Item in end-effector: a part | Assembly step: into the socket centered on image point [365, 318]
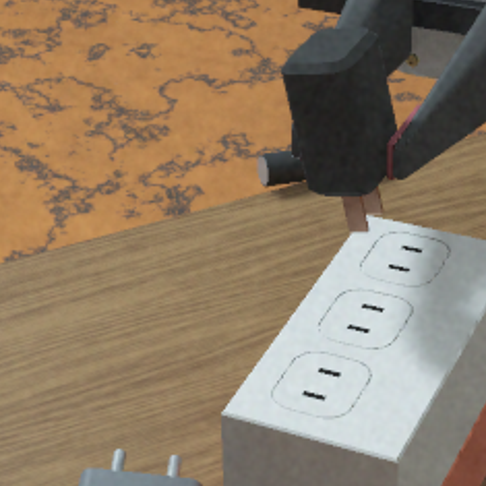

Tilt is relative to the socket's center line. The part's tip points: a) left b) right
b

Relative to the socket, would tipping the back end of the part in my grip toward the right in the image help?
Yes

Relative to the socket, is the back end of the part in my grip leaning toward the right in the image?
No

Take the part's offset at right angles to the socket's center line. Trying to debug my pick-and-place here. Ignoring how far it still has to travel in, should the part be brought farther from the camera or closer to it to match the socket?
Closer

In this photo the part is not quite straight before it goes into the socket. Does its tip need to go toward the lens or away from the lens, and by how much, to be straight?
Away from the lens, 5°

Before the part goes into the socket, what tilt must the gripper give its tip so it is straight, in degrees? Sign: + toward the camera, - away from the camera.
-5°
